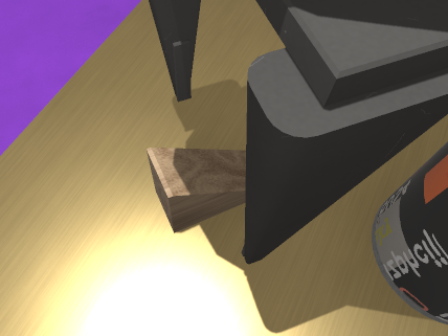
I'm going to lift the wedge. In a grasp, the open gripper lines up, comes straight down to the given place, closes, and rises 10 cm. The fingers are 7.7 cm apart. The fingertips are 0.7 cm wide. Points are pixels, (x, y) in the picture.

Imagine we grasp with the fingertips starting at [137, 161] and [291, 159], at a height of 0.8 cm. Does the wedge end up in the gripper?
No
